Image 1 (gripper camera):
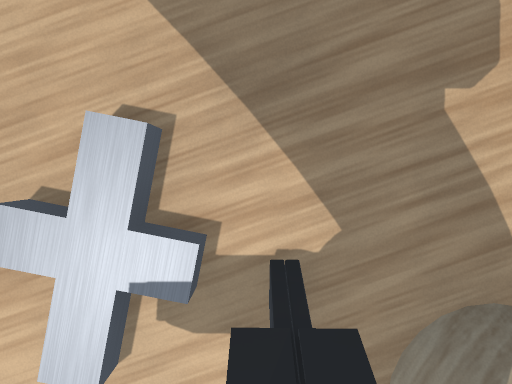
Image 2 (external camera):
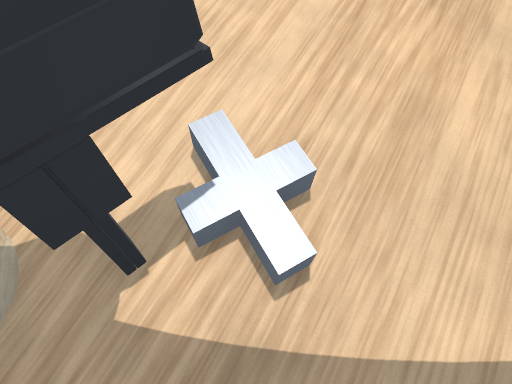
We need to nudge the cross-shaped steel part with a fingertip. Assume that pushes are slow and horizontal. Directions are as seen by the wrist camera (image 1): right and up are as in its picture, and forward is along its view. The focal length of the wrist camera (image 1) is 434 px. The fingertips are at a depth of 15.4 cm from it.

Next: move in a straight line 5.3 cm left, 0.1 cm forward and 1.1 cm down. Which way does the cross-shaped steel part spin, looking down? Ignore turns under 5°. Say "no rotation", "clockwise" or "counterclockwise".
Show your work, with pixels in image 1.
The push goes from (283, 281) to (135, 310).
In image 1, it goes mostly left.
The center of mass is at (103, 248). Projected to the push's height, it's at (108, 245).
The push's line passes below the center of mass.
Pushing left, below the center of mass, turns it clockwise.
Answer: clockwise

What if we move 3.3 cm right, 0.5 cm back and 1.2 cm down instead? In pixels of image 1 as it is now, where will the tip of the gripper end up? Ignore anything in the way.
(381, 319)
